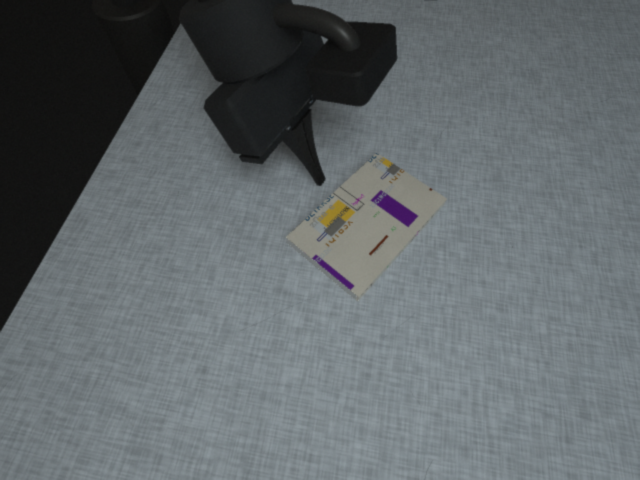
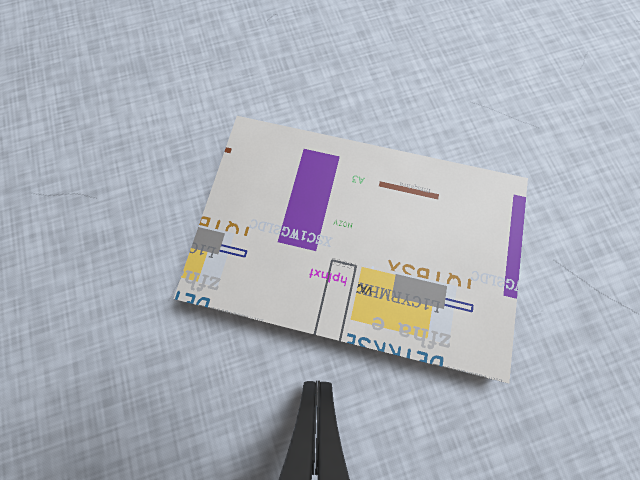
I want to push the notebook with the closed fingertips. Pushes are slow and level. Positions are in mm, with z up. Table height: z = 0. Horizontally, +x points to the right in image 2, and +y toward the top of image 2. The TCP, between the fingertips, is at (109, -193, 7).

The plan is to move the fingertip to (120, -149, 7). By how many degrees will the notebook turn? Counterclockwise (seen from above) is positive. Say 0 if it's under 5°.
0
